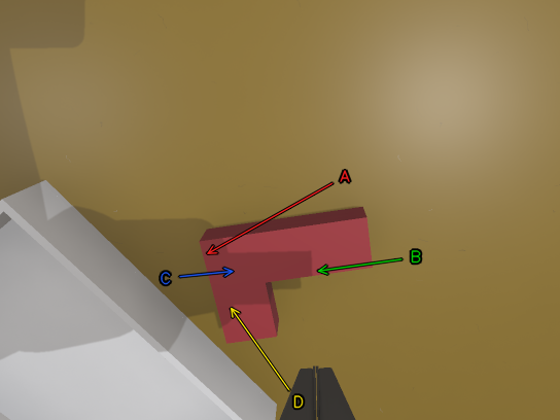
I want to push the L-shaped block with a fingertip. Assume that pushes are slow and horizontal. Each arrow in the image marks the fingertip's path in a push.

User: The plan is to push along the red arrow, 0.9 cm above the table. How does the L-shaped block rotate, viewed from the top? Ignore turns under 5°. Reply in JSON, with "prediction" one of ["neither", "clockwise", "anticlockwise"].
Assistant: {"prediction": "anticlockwise"}
